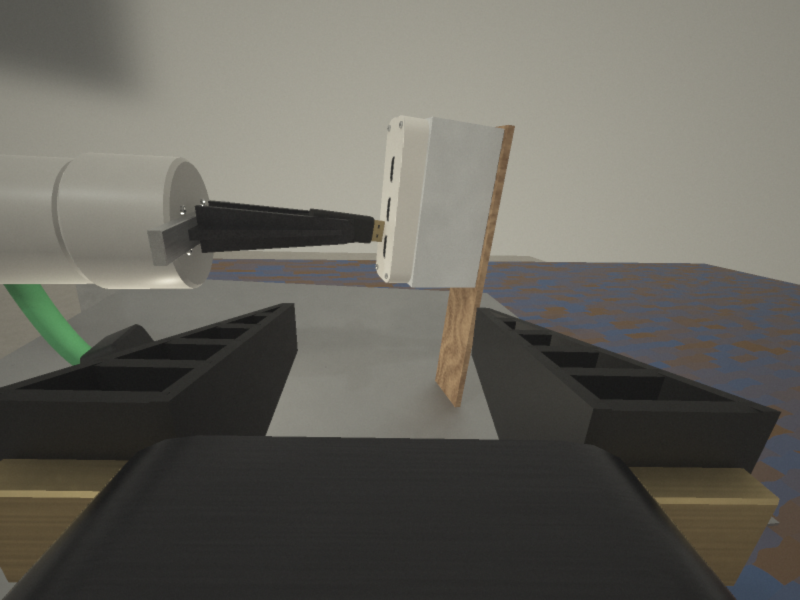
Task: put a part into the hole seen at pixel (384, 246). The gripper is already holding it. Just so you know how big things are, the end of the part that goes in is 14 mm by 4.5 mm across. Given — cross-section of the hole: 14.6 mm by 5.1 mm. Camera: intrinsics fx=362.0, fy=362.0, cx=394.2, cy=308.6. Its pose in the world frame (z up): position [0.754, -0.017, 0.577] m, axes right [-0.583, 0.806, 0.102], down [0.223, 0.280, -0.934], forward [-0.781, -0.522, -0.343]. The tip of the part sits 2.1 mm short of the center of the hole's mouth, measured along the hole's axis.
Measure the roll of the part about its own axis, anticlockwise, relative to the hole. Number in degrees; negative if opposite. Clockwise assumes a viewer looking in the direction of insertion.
-1
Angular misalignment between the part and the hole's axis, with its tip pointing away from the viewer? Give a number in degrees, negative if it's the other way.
11
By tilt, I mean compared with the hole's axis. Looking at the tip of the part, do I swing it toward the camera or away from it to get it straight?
Toward
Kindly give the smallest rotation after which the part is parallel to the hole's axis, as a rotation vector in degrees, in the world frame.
[3, 3, -10]
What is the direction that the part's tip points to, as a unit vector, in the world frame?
[-0.89, 0.44, -0.08]
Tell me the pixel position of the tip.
[382, 231]
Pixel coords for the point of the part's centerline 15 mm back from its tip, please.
[362, 229]
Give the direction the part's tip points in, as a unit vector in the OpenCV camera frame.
[0.87, -0.01, 0.49]
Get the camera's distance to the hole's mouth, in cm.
25.2 cm
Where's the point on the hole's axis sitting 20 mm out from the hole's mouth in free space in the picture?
[356, 245]
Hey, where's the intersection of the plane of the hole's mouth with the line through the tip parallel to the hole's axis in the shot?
[385, 231]
